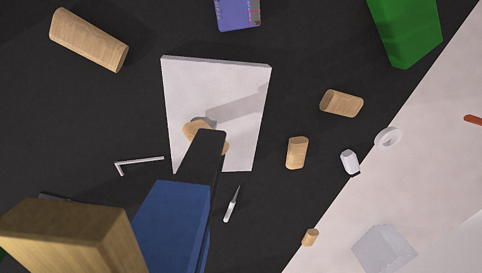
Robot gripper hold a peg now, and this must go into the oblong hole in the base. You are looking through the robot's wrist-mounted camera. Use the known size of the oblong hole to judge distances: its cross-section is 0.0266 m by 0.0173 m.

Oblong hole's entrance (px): (203, 124)
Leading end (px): (194, 127)
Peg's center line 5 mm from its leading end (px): (196, 130)
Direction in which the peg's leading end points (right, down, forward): [-0.61, -0.49, 0.62]
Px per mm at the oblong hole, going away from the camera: 0.9
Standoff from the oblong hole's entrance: 5.7 mm
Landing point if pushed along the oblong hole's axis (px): (194, 124)
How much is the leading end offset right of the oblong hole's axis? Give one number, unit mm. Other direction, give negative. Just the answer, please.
-9.0
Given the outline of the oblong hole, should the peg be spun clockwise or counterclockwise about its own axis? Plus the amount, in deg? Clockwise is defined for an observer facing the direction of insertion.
Clockwise, 1.4 deg
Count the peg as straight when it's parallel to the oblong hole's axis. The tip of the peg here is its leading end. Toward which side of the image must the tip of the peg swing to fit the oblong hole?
Right
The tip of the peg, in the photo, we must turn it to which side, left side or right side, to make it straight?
right
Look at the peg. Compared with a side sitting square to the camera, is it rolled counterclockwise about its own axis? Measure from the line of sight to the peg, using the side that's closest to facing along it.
No
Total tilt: 28.1 deg
